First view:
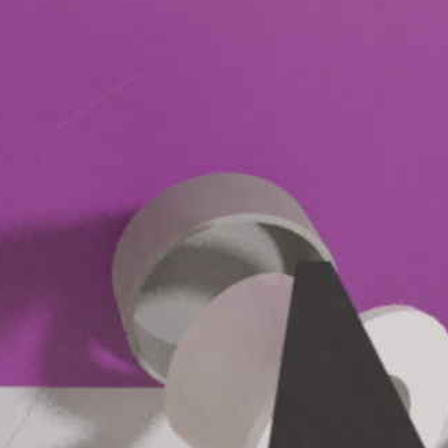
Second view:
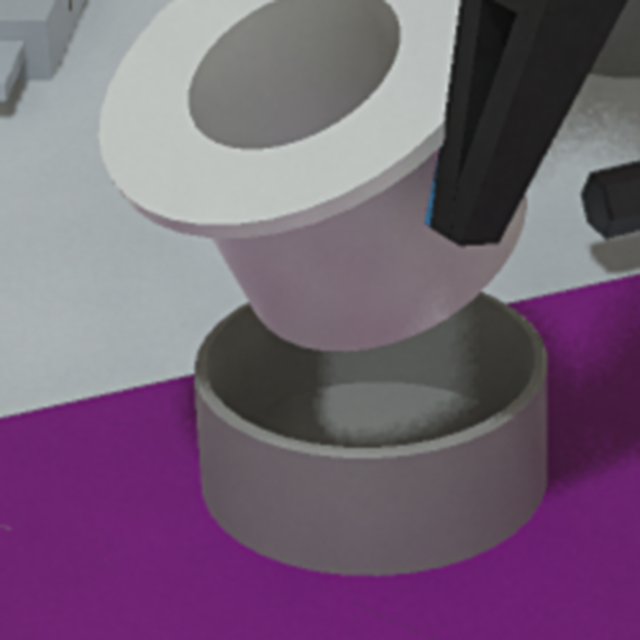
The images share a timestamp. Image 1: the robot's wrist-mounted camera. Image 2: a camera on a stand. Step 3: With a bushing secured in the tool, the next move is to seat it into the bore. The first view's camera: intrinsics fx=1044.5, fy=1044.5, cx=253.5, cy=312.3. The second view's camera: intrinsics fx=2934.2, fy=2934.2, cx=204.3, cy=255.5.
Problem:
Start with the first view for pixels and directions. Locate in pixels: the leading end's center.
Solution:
[244, 362]

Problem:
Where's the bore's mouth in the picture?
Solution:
[235, 311]

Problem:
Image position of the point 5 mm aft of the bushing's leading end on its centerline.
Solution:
[264, 377]

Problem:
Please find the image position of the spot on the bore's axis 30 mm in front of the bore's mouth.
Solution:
[286, 425]

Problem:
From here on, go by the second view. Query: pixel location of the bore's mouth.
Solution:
[369, 358]

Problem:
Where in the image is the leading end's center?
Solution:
[384, 236]

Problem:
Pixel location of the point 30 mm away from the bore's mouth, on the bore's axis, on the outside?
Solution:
[361, 105]

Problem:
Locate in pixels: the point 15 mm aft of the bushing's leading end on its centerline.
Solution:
[331, 137]

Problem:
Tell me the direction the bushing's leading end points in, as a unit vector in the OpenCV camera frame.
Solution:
[0.40, 0.66, 0.64]

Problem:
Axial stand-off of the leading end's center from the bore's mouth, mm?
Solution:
14.1 mm

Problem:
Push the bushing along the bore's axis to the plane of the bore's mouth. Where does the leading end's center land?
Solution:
[387, 352]

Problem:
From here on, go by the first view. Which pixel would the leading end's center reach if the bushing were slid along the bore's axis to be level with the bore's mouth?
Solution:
[222, 313]

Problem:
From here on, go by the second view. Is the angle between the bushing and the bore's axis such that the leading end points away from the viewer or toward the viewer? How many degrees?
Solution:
15° away

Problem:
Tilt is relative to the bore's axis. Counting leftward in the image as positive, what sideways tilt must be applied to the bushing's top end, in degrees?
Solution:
-20°

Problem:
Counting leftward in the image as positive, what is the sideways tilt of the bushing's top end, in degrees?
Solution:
20°

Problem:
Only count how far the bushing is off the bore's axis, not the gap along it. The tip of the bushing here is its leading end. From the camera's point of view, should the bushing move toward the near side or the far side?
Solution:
Toward the near side.

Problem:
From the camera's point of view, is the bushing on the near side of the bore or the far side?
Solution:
The far side.
